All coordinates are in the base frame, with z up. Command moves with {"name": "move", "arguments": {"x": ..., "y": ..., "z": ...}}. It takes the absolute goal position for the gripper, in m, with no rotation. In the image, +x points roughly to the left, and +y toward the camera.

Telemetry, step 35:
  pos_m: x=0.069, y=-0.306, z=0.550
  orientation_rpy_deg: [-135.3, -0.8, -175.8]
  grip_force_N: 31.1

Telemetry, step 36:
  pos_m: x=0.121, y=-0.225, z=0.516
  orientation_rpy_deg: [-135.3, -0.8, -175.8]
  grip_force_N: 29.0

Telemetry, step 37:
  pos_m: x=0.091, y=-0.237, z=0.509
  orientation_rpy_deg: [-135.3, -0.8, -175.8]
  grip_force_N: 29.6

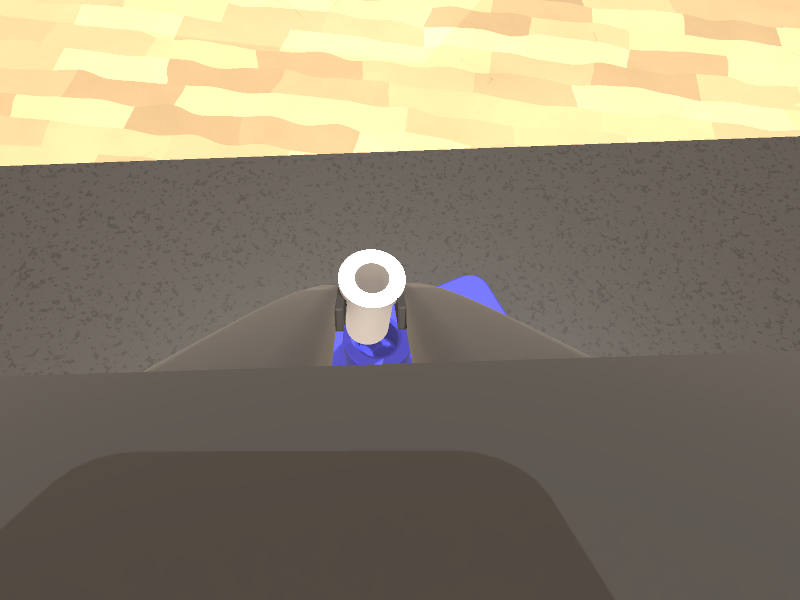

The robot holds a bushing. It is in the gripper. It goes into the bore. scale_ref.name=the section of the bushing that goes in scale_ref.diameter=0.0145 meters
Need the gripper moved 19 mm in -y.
{"name": "move", "arguments": {"x": 0.091, "y": -0.256, "z": 0.509}}
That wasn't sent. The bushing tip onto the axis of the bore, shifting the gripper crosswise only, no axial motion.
{"name": "move", "arguments": {"x": 0.087, "y": -0.237, "z": 0.509}}
